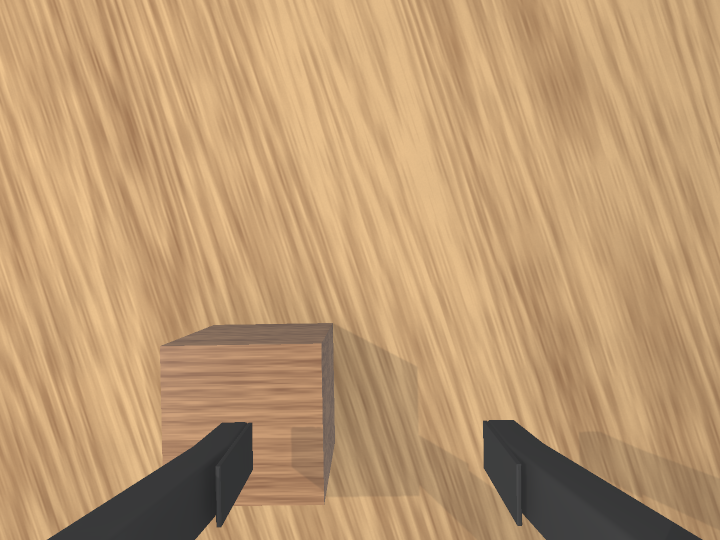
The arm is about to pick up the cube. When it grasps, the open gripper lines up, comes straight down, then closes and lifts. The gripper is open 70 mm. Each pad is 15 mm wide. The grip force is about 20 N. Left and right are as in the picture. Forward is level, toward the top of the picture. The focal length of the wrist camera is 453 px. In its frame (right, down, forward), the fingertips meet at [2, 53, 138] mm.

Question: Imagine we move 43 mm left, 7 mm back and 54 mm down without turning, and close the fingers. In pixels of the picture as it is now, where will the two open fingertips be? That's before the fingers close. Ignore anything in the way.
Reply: [184, 410] and [348, 409]

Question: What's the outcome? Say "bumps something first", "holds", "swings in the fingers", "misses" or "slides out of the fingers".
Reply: holds

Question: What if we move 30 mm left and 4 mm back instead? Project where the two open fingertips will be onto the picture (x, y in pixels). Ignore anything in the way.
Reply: [153, 458] and [382, 456]

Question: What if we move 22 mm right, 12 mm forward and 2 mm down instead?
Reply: [325, 405] and [553, 403]

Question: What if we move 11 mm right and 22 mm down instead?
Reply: [299, 421] and [498, 419]

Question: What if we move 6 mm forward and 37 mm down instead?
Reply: [276, 393] and [458, 391]

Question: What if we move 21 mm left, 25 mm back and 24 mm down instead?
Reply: [210, 489] and [406, 488]

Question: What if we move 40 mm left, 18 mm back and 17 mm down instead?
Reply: [149, 478] and [352, 476]

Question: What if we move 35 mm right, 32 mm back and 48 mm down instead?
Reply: [367, 478] and [538, 477]
